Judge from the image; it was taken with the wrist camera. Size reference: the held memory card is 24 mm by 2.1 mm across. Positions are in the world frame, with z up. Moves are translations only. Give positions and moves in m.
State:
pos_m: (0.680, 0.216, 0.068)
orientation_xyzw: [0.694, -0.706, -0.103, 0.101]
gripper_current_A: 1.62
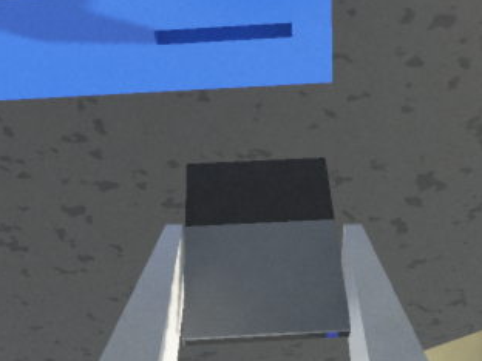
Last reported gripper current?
1.62 A

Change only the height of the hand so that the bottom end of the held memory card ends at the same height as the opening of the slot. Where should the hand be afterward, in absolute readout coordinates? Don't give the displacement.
(0.680, 0.216, 0.046)
